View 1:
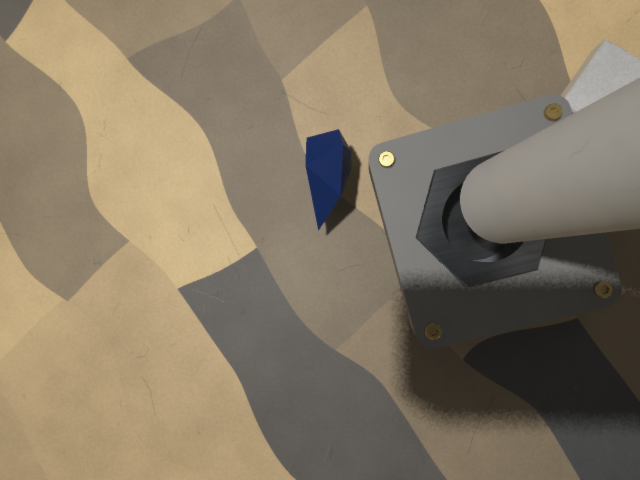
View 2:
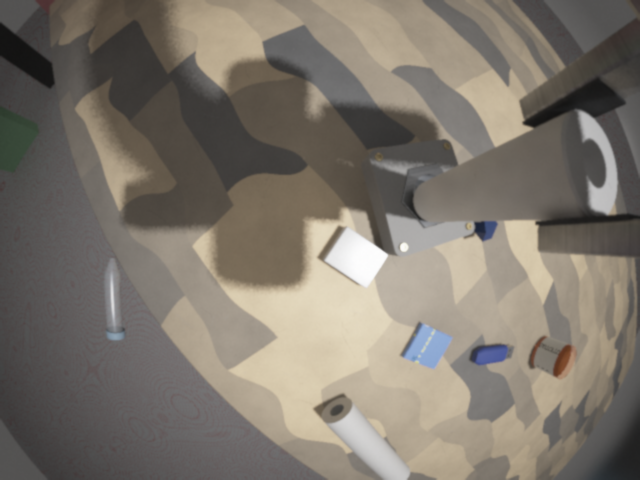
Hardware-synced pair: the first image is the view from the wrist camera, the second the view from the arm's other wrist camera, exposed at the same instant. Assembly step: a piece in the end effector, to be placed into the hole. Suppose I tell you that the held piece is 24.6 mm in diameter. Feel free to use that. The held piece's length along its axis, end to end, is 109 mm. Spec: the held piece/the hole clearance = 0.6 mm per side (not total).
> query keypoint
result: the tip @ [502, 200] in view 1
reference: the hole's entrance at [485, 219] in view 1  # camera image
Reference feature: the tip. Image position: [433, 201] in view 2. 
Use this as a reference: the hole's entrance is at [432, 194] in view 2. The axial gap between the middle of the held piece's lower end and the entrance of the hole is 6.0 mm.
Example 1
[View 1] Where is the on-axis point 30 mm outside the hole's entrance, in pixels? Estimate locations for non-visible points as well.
[516, 213]

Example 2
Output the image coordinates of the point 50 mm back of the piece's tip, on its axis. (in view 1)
[620, 163]

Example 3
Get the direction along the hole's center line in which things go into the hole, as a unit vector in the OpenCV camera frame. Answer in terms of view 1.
[0.10, 0.00, 0.99]

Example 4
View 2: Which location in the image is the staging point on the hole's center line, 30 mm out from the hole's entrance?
[460, 185]

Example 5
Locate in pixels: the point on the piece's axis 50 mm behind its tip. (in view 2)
[475, 190]

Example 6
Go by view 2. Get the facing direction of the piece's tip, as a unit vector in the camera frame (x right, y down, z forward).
[0.07, -0.06, 1.00]

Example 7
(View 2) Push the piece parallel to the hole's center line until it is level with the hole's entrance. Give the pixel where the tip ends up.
[428, 202]

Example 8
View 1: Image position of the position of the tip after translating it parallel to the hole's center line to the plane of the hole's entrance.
[496, 202]

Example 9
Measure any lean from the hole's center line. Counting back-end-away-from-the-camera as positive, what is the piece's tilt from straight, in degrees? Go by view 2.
-10 degrees

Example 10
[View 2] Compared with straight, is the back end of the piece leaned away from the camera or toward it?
Toward the camera

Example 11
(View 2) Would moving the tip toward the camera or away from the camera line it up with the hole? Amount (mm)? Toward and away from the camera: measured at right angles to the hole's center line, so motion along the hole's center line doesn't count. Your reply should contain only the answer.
Away, 4.4 mm

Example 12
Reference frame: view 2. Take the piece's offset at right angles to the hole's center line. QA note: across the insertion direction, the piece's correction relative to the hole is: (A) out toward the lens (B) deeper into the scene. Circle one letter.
B

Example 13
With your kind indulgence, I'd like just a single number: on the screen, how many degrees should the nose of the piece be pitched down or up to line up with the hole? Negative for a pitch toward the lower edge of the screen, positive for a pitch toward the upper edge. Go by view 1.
+3°

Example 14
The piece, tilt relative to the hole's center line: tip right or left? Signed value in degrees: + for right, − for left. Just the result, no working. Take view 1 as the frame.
-10

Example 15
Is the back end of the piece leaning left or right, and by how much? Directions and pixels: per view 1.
Right, 10°

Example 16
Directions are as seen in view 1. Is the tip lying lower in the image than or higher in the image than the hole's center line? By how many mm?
Higher, 5.1 mm

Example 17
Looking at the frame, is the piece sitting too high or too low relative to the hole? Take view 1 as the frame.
Too high
